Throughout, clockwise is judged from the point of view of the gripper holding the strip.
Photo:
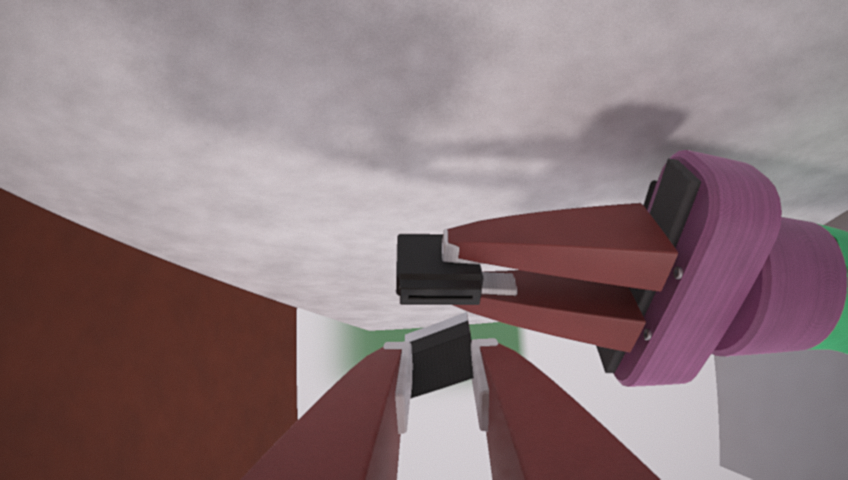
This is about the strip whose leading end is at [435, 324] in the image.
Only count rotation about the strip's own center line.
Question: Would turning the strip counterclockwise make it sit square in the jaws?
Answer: No
